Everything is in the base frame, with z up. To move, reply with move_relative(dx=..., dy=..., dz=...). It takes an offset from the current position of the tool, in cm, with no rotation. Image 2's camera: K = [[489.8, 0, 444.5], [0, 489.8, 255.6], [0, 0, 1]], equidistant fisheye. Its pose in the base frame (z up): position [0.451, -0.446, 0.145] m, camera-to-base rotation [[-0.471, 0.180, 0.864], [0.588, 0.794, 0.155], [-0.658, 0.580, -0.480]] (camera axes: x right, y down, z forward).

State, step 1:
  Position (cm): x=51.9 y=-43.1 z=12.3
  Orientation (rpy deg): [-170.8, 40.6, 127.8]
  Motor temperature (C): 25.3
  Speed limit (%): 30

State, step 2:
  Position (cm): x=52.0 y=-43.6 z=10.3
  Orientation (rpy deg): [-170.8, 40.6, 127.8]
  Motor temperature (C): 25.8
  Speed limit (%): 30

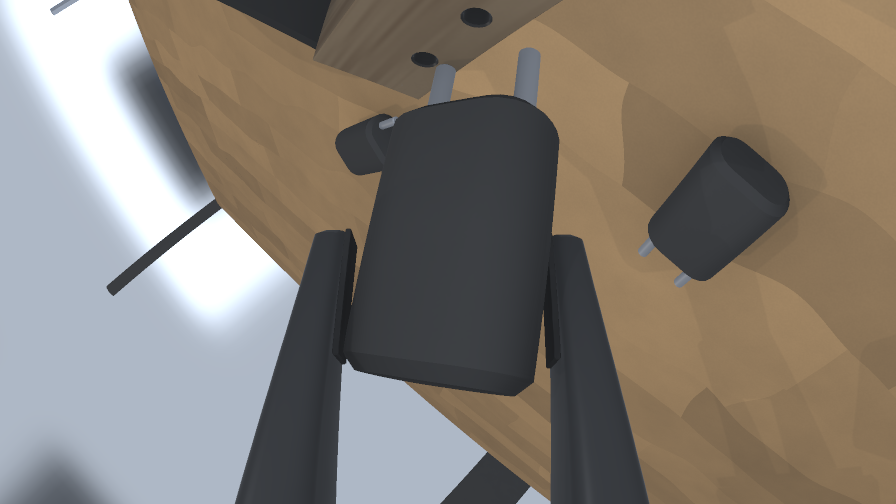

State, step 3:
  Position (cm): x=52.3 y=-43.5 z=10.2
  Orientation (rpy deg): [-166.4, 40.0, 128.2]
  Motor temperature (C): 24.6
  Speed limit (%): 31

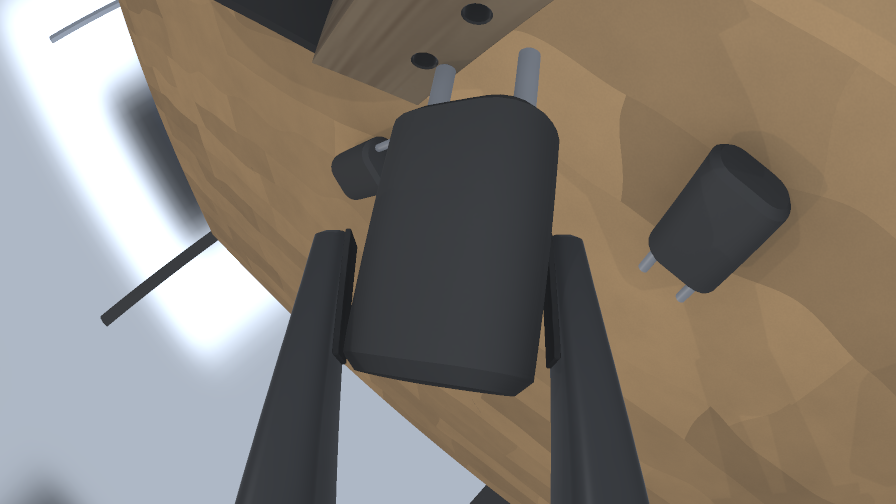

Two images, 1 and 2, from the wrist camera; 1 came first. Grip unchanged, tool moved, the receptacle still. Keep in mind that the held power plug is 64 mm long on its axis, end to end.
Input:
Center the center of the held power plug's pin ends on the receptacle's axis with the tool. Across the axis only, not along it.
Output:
move_relative(dx=-0.1, dy=-0.7, dz=0.6)
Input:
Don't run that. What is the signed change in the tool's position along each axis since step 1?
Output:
x=0.4 y=-0.4 z=-2.1
